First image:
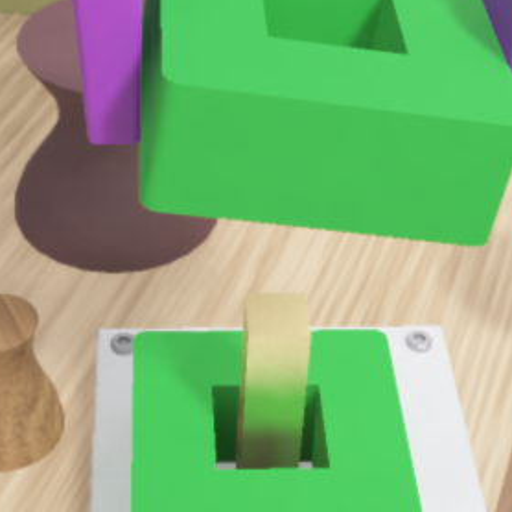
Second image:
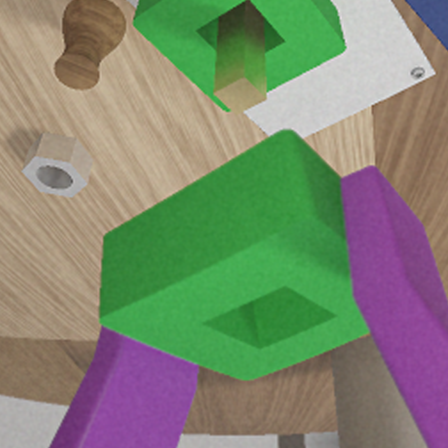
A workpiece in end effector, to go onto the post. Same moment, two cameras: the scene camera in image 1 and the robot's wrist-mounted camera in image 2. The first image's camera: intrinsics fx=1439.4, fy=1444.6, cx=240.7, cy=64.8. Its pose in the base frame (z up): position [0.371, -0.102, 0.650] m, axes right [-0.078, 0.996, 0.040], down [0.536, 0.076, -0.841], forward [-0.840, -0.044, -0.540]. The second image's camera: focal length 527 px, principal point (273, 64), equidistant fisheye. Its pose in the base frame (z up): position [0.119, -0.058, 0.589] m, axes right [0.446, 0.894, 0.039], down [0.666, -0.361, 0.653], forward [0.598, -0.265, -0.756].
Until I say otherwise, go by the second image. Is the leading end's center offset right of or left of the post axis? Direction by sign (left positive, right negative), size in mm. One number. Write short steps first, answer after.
Leading end at (257, 239), post at (240, 96)
Gap along the axis ≈ 39.4 mm
Pushed straight on, it lands at (254, 105)
Its miss has a component of 13.8 px right
Scale that way ≈ 3.93 px/mm
Offset = 13.8 / 3.93 = 3.5 mm
Final answer: -3.5

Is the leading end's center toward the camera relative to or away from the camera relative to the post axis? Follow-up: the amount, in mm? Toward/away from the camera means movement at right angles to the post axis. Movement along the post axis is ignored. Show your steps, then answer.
The second image: leading end at (257, 239), post at (240, 96)
The first image: leading end at (301, 127), post at (277, 313)
Let g be the gap along the axis, d the offset away from the second image's camera, and s the offset to the right in the second image
s ≈ 3.5 mm
In the second image it looks 29.8 mm out along the axis: 0.7 g + 0.72 d - 0.01 s = 29.8
In the first image it looks 26.0 mm out along the axis: 0.74 g - 0.59 d - 0.32 s = 26.0
Solving: g = 39.3 mm, d = 3.3 mm
Final answer: Away, 3.3 mm

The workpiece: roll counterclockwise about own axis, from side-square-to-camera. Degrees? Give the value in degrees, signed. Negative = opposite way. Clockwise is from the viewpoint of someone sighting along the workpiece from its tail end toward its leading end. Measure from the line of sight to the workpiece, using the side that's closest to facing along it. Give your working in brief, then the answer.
Across its leading end, its midline runs from (175, 280) to (352, 187)
Square to the camera, that would run from (148, 254) to (364, 219)
So it's rolled about 30° counterclockwise
Final answer: +30

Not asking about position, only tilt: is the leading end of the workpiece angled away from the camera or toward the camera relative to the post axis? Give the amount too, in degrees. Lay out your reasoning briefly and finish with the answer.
Leading end at (257, 239)
10 mm back along its center line: (264, 279)
If it were straight, that would be at (258, 282)
The difference has a component of 1.9 px toward the camera
At about 2.15 px/mm, that's 1.9 / 2.15 = 0.9 mm
Its tail end leans asin(0.9 / 10) = 5° that way, so its leading end points away from the camera
Final answer: Away, 5°

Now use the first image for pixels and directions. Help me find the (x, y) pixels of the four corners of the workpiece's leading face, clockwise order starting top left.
(139, 22), (431, 60), (490, 250), (138, 211)

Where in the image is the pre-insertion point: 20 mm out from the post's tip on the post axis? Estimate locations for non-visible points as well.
(284, 214)

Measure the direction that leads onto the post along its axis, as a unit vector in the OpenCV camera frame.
[-0.04, 0.84, 0.54]

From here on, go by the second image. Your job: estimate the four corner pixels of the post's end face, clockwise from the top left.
(213, 93), (244, 76), (267, 99), (236, 115)

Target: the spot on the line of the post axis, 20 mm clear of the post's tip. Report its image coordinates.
(240, 158)

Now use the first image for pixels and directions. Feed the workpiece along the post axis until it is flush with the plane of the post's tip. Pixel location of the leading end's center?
(285, 334)
